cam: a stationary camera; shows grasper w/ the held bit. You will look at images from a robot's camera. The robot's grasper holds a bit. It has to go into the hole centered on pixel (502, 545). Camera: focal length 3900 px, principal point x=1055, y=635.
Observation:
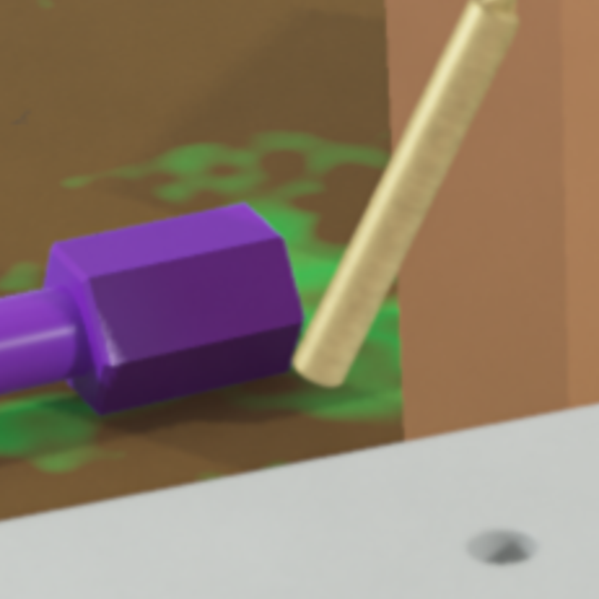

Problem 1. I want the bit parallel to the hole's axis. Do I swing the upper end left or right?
Left
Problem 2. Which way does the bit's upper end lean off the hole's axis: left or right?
Right
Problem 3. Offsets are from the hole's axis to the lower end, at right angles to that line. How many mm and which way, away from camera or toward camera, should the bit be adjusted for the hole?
4.1 mm toward the camera.
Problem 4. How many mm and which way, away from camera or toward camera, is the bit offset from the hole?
4.1 mm away from the camera.
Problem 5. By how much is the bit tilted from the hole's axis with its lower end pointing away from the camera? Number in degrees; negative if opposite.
-9.6
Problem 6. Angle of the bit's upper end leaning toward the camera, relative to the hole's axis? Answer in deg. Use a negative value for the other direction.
-9.6
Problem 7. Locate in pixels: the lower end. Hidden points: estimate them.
x=315, y=375
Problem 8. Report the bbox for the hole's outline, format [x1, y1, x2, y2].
[466, 527, 539, 563]
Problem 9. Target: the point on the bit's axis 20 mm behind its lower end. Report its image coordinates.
x=456, y=89
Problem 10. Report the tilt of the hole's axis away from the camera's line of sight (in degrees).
60.1°
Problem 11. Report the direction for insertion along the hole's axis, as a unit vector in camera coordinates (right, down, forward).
[-0.05, 0.86, 0.52]
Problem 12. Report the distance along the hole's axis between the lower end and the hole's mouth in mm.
10.2 mm
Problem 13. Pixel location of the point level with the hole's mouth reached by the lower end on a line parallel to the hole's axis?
x=323, y=519
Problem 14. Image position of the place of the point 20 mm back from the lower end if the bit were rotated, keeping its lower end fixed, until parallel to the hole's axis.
x=298, y=73
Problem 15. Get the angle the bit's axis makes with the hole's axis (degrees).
28.9°
